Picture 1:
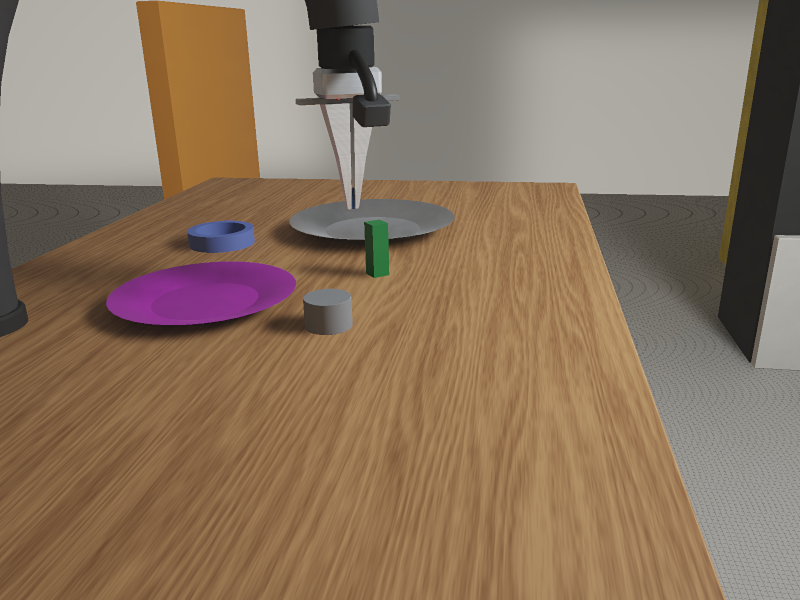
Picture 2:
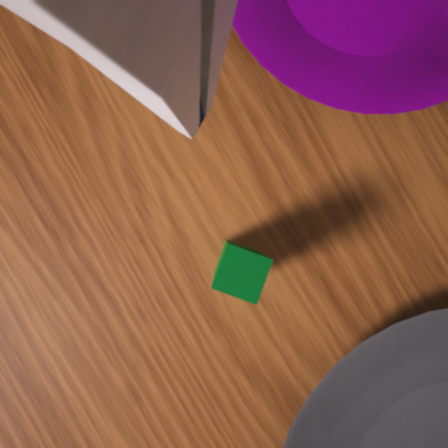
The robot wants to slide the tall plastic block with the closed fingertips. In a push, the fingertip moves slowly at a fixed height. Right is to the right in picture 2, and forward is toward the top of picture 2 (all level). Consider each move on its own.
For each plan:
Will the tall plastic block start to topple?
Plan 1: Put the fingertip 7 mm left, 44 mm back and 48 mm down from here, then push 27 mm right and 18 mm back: Yes.
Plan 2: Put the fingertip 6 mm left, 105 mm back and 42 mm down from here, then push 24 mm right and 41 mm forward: Yes.
